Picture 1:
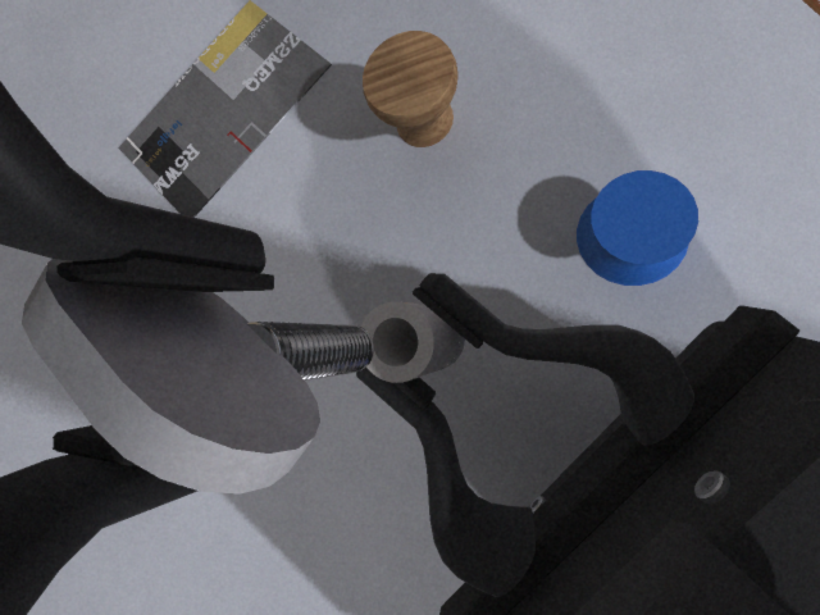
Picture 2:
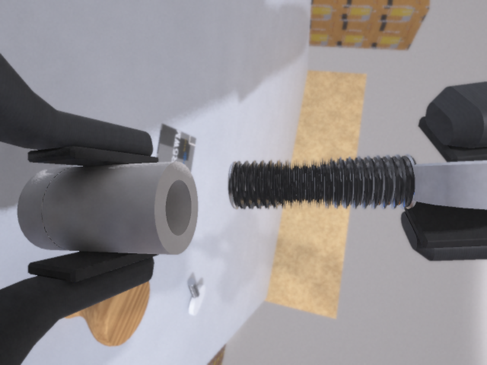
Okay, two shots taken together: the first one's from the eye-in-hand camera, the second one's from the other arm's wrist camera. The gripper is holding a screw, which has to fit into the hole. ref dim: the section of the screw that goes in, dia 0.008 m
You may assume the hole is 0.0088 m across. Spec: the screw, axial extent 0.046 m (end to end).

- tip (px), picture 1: [353, 348]
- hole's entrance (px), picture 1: [395, 342]
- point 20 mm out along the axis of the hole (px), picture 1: [343, 347]
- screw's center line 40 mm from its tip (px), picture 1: [144, 361]
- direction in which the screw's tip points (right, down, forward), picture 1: [0.36, 0.05, 0.93]
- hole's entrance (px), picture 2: [179, 207]
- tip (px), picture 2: [233, 185]
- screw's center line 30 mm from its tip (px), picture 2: [443, 180]
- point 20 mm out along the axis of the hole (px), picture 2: [308, 206]
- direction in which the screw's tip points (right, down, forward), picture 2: [-0.98, 0.02, 0.21]
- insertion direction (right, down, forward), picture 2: [-0.97, 0.03, 0.25]
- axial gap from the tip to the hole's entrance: 8.3 mm
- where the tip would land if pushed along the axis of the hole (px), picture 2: [186, 186]
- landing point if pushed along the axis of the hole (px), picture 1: [374, 346]

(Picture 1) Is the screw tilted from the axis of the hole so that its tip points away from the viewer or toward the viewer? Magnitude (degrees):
toward, 1 degree

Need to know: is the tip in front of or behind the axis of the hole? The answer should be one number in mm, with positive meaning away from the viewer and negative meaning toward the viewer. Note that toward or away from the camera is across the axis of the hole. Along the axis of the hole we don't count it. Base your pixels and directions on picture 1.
4.2

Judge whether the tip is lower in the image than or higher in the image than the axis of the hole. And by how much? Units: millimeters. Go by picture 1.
lower, 0.4 mm

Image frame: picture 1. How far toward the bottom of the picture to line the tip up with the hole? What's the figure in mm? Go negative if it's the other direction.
-0.4

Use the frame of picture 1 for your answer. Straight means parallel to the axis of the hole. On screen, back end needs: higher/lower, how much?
Lower, 2°

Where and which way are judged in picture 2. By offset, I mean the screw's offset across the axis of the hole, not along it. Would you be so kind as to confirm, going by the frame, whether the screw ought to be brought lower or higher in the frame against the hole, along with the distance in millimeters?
Lower, 3.4 mm

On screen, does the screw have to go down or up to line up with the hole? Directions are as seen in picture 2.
Down
